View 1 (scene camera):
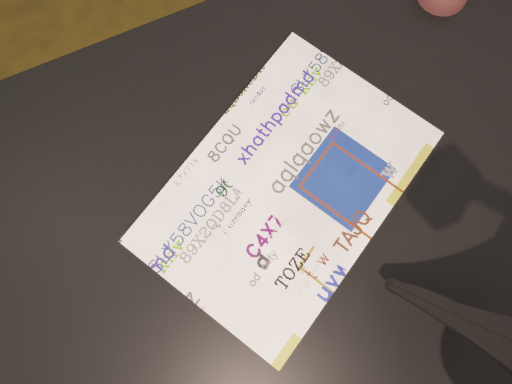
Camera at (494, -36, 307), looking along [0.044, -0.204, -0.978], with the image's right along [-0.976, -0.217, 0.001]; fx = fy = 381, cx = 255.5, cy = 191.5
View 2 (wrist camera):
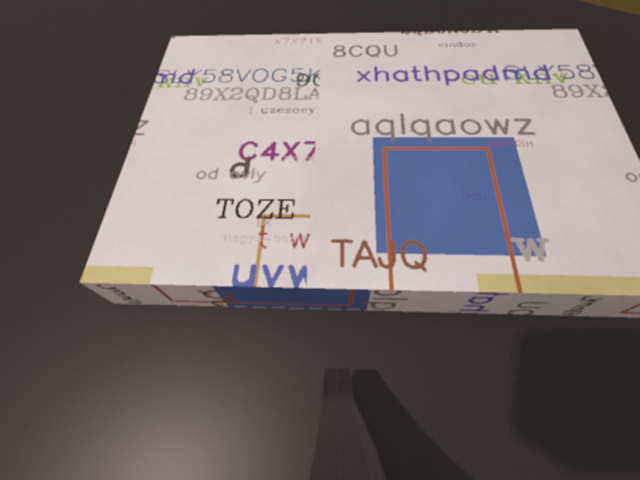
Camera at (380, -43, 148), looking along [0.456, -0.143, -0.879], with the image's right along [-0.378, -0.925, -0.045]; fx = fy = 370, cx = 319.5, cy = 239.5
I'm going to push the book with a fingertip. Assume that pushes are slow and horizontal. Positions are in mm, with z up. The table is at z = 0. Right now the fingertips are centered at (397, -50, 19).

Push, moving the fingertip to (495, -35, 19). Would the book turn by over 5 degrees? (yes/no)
yes

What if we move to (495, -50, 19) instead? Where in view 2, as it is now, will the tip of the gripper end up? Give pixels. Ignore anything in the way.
(250, 166)

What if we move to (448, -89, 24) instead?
(376, 209)
